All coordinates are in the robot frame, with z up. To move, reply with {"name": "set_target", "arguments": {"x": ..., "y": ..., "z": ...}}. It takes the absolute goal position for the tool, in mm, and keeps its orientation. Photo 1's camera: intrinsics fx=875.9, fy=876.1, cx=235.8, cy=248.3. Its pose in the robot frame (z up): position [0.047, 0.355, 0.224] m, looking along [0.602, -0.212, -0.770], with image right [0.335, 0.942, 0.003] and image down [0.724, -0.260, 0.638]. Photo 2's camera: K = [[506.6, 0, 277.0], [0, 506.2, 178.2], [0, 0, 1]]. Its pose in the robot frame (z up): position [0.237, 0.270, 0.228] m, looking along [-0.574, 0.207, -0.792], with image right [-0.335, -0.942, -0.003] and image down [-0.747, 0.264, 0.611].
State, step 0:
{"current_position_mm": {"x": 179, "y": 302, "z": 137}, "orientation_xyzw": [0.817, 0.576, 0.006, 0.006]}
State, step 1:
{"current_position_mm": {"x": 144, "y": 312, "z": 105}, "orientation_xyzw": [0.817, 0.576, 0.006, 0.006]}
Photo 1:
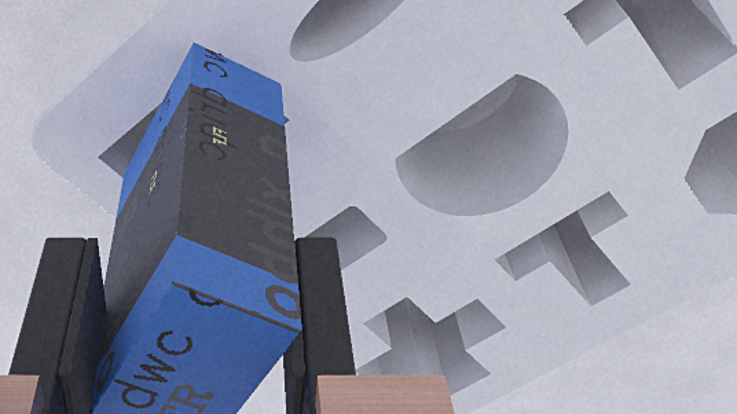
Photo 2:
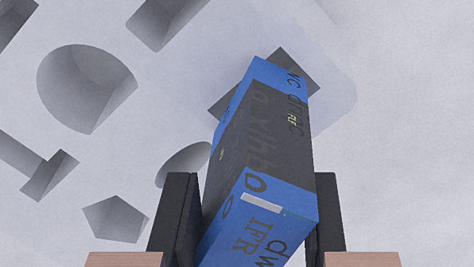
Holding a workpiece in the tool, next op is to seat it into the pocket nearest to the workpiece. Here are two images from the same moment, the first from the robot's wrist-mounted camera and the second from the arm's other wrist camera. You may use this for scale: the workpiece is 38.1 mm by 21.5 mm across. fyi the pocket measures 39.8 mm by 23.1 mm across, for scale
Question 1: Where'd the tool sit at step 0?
{"x": 179, "y": 302, "z": 137}
